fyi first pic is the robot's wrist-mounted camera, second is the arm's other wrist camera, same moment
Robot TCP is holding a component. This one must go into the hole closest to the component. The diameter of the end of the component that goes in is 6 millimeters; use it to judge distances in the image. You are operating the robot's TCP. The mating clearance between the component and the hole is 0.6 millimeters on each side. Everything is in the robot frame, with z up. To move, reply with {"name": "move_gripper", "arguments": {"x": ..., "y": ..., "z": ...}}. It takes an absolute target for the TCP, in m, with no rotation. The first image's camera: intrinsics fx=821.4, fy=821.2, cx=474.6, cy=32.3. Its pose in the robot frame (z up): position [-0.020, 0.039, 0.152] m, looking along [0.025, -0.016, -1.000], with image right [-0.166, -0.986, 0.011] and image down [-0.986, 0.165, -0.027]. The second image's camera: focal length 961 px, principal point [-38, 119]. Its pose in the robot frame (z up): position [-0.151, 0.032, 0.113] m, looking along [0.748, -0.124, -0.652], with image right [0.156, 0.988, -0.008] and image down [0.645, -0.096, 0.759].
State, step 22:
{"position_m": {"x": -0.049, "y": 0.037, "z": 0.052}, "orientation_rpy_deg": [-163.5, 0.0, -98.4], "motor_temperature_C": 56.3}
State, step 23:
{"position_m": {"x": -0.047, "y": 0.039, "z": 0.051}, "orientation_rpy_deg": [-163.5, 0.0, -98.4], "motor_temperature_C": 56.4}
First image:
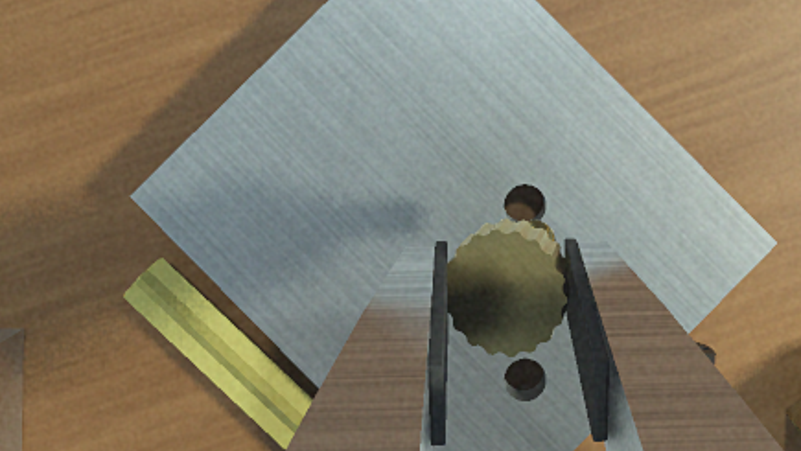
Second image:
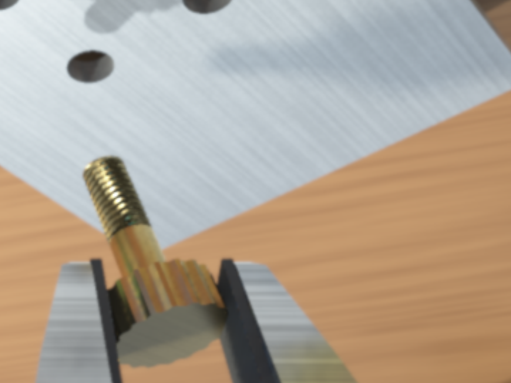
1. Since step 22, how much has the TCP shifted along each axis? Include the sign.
{"x": 0.002, "y": 0.002, "z": -0.001}
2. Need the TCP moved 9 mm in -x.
{"name": "move_gripper", "arguments": {"x": -0.056, "y": 0.039, "z": 0.051}}
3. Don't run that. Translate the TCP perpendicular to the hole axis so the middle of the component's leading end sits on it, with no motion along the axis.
{"name": "move_gripper", "arguments": {"x": -0.046, "y": 0.039, "z": 0.051}}
